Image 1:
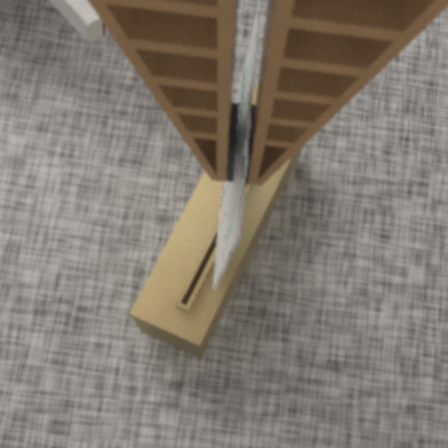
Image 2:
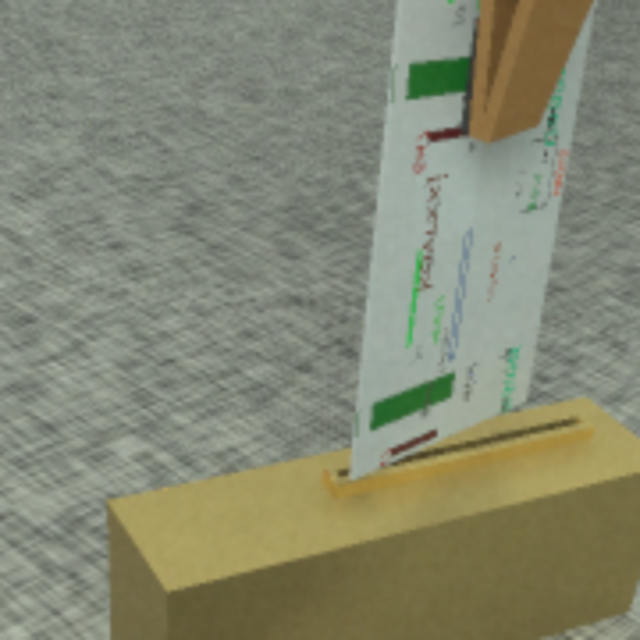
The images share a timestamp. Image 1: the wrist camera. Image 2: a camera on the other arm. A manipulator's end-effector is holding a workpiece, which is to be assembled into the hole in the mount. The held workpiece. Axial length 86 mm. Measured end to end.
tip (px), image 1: (220, 218)
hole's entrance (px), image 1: (216, 238)
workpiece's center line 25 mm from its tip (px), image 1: (226, 198)
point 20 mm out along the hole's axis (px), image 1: (216, 219)
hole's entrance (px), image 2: (465, 445)
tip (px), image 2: (444, 437)
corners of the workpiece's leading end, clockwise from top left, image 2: (353, 476), (518, 402), (522, 403), (357, 478)
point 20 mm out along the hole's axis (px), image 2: (480, 352)
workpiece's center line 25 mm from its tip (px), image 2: (462, 309)
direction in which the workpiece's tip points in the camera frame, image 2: [-0.10, 0.86, 0.50]
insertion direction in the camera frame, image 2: [-0.09, 0.80, 0.60]
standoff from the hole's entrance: 4 mm
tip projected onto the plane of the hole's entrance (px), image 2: (441, 456)
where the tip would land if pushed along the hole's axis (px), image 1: (220, 222)

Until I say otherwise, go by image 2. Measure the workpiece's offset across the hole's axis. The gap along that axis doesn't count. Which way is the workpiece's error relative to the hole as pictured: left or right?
Left

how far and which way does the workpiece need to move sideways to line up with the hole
4 mm right

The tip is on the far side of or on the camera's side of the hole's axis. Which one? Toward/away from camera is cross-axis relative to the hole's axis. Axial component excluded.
camera's side

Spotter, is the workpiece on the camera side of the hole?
Yes

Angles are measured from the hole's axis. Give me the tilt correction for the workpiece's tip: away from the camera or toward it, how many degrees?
Away from the camera, 7°

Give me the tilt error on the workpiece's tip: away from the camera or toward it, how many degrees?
Toward the camera, 7°

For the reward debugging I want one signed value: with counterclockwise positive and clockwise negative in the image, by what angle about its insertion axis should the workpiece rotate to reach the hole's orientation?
-21°

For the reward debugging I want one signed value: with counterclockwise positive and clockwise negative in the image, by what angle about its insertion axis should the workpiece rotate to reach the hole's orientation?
-21°

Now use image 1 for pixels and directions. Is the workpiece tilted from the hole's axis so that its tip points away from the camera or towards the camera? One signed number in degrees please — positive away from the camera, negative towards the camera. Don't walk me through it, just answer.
5

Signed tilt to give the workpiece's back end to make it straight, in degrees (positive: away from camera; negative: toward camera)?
+5°

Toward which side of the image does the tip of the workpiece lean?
Left
